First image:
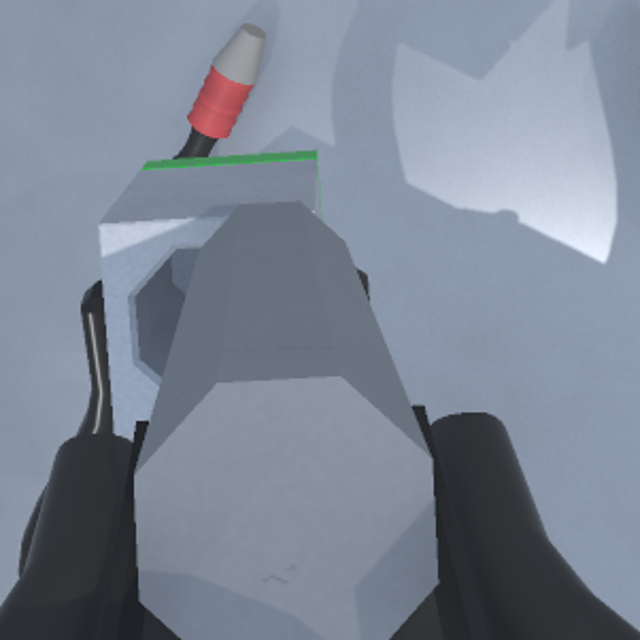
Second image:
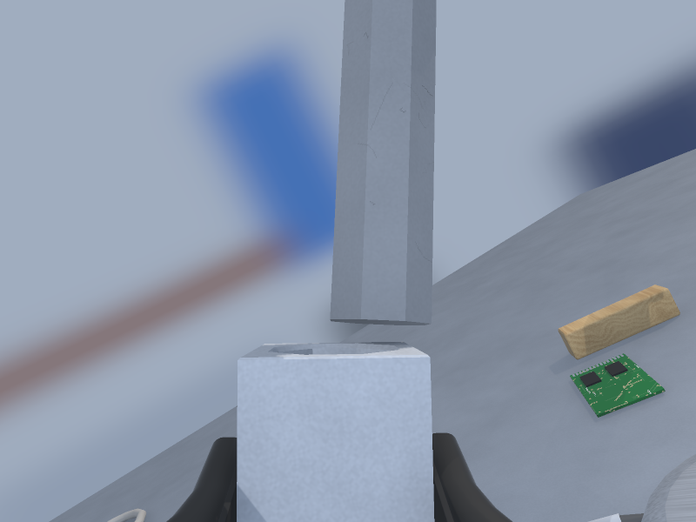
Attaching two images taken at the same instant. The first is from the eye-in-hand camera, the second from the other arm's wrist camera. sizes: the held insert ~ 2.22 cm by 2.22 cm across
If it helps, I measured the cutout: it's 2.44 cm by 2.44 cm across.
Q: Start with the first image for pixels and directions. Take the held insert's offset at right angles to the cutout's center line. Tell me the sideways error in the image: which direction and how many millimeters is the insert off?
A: Right, 7.4 mm

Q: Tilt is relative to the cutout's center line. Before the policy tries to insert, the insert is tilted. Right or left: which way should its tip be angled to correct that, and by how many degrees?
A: Right, 2 degrees

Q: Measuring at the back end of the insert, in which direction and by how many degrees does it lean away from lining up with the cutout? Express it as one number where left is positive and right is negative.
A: -2°

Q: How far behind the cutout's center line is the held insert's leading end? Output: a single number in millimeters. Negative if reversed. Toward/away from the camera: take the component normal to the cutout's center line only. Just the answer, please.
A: -11.1

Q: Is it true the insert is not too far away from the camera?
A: Yes

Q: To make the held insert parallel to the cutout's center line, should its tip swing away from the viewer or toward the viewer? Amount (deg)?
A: toward, 5°

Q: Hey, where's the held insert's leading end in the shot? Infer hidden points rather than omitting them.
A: (273, 275)

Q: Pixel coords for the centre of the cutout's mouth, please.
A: (213, 325)

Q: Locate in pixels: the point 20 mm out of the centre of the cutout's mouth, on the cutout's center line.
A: (201, 368)

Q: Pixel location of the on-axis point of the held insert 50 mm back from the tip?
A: (277, 358)

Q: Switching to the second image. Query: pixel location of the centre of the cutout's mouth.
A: (334, 348)

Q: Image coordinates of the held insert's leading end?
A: (379, 322)

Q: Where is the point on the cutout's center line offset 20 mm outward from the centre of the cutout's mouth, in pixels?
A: (333, 253)

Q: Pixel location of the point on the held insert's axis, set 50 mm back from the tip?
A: (385, 114)

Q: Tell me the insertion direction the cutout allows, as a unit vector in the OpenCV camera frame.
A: [0.01, 1.00, -0.09]

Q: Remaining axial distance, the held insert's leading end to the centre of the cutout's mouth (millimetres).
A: 5.0 mm

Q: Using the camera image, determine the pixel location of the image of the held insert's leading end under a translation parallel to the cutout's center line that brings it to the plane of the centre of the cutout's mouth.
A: (379, 344)

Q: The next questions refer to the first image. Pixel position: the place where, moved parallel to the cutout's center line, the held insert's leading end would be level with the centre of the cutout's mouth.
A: (275, 267)
